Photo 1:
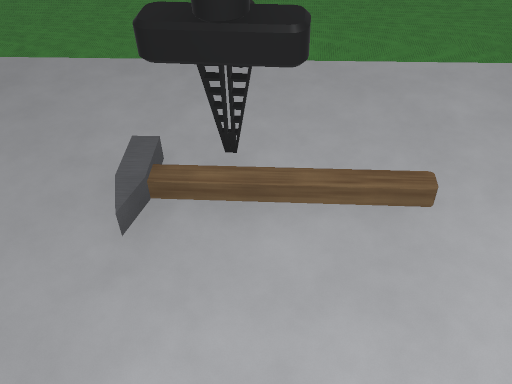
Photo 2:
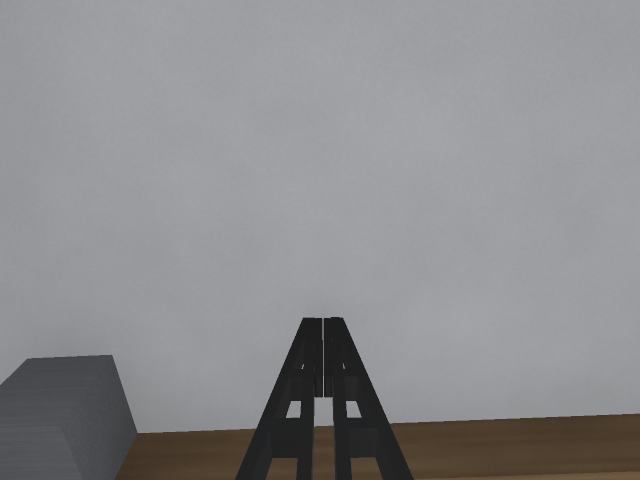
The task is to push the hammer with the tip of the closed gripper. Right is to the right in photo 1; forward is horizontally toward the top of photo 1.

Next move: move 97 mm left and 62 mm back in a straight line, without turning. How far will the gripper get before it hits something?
About 67 mm
